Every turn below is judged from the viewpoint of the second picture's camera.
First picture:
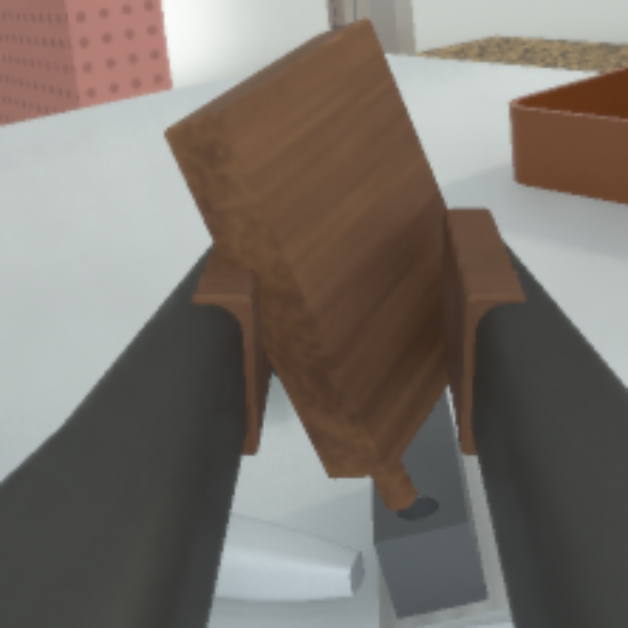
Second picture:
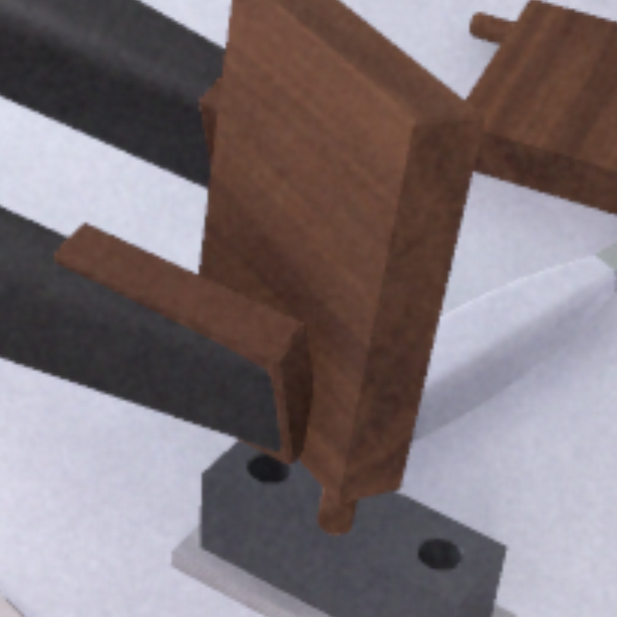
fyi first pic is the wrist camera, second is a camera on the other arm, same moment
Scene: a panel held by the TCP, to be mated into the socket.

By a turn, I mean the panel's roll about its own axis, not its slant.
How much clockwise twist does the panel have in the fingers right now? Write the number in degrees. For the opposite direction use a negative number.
+28
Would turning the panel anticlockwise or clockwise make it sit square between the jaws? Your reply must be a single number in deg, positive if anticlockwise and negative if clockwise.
+28
